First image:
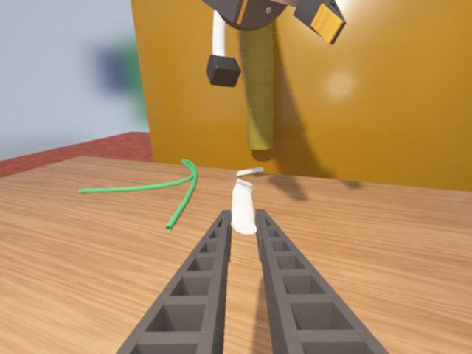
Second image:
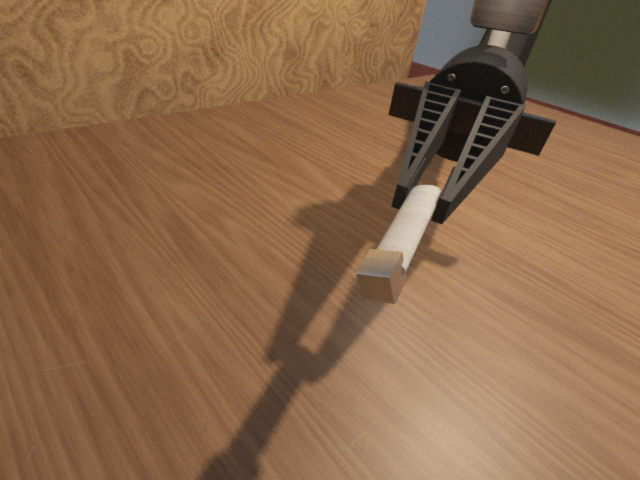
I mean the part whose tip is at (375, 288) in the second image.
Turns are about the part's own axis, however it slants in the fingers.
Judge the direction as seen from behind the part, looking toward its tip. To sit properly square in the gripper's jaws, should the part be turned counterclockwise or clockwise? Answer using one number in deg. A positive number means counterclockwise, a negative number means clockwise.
21

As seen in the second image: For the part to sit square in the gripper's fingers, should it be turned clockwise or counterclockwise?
Clockwise
